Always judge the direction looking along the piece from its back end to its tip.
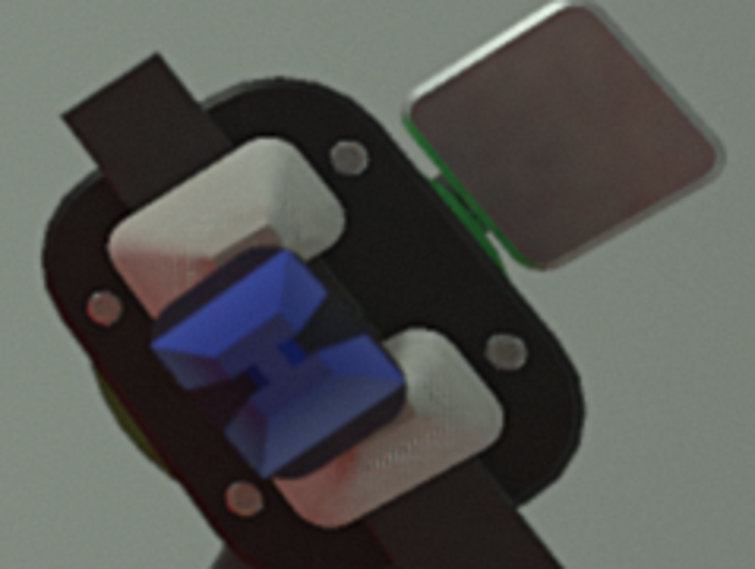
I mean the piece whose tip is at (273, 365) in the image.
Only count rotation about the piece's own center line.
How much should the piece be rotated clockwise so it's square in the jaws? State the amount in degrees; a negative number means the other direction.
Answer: -4.3
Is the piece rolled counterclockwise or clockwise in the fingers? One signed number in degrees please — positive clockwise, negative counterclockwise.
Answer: 4.3
